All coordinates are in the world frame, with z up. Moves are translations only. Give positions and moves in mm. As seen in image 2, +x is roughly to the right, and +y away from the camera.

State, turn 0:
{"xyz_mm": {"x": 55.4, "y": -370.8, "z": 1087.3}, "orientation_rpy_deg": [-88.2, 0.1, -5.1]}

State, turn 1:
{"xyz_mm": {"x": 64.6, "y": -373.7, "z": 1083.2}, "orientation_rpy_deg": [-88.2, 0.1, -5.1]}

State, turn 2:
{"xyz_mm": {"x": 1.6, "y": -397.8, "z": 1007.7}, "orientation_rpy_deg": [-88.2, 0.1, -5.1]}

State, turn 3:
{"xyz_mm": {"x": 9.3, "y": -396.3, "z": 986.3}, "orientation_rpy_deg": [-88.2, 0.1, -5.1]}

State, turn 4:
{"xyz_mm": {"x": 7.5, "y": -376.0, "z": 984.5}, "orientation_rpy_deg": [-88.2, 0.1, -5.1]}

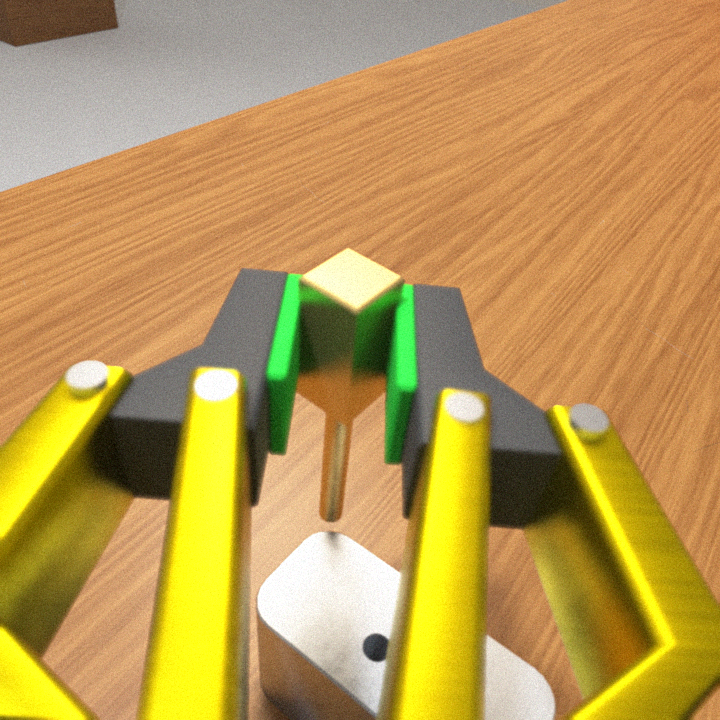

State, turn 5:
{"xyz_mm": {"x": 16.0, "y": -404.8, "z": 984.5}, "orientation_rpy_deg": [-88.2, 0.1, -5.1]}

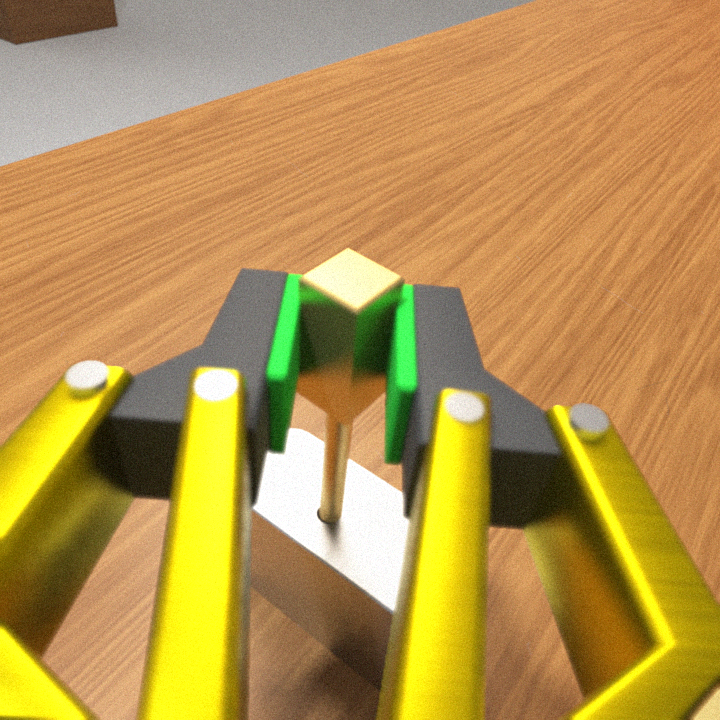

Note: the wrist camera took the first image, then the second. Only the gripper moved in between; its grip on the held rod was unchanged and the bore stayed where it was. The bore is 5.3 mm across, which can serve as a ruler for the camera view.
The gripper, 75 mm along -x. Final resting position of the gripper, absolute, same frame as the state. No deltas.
{"x": -59.0, "y": -404.8, "z": 984.5}

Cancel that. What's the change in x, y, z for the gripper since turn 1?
{"x": -48.6, "y": -31.1, "z": -98.7}
